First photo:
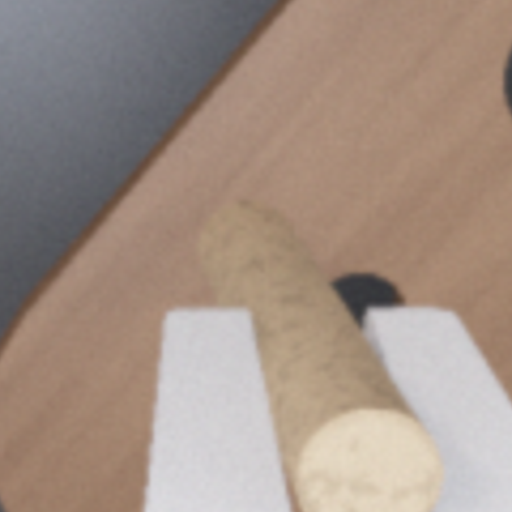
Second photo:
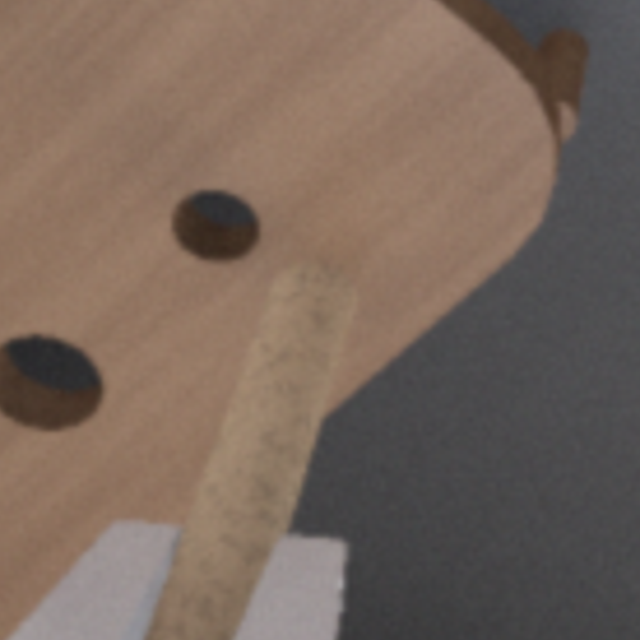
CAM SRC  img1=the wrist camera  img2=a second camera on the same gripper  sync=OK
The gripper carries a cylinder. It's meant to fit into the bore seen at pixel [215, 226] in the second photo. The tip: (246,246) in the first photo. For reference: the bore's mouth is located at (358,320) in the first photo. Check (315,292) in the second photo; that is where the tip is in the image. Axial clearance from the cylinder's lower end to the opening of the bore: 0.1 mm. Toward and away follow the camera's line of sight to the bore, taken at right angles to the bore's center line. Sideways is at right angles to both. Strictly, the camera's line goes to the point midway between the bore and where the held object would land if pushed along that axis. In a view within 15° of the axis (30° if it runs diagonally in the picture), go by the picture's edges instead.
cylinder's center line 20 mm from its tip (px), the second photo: (256,468)
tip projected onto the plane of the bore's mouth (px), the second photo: (315,291)
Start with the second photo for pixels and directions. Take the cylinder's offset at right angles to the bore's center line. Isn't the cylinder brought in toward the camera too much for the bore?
No
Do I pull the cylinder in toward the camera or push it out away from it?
Pull it in toward the camera, 3.6 mm.
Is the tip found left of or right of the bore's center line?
right
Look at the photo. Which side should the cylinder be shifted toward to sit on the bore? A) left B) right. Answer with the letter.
A
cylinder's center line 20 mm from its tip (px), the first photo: (285,318)
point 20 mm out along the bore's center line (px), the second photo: (143,396)
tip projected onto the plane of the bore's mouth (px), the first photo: (246,245)
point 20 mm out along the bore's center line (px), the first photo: (414,404)
